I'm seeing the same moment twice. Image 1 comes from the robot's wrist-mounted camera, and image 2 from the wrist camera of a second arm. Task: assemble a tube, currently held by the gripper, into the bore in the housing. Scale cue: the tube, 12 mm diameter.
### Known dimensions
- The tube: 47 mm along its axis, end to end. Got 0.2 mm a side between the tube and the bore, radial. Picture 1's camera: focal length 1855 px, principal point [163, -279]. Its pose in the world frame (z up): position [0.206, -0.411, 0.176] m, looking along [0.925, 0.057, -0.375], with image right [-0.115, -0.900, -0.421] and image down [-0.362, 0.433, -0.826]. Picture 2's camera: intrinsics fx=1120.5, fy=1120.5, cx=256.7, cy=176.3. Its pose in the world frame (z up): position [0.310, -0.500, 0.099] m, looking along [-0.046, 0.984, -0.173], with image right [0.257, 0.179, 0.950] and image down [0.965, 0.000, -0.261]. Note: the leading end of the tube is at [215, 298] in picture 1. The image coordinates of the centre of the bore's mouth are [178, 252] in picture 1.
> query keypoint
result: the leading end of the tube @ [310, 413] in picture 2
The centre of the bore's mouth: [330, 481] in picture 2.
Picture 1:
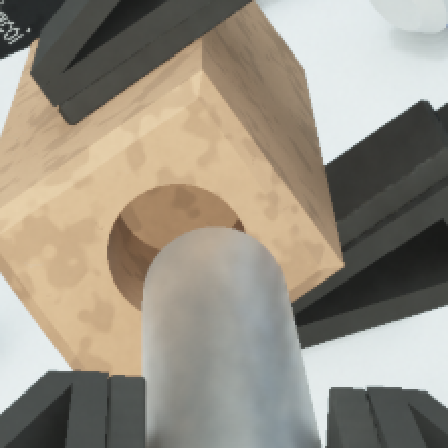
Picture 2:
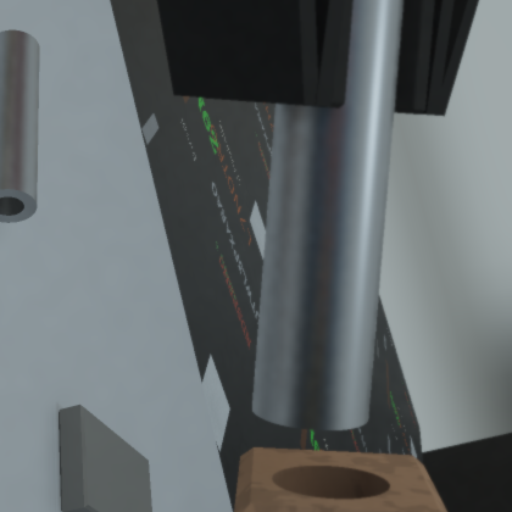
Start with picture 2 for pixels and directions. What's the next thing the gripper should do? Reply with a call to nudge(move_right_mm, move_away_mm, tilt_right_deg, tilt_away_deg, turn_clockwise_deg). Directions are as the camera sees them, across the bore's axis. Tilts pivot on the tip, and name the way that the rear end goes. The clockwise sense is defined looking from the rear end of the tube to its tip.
nudge(2.5, 2.2, -2, 3, 0)
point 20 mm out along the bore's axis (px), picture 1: [175, 352]
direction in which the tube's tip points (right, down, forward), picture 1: [-0.01, -0.03, 1.00]
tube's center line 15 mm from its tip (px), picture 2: [321, 268]
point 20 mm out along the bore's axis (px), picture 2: [339, 290]
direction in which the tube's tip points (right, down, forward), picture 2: [-0.08, 1.00, 0.06]
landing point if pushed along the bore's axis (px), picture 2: [306, 485]
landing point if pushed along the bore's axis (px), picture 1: [214, 263]
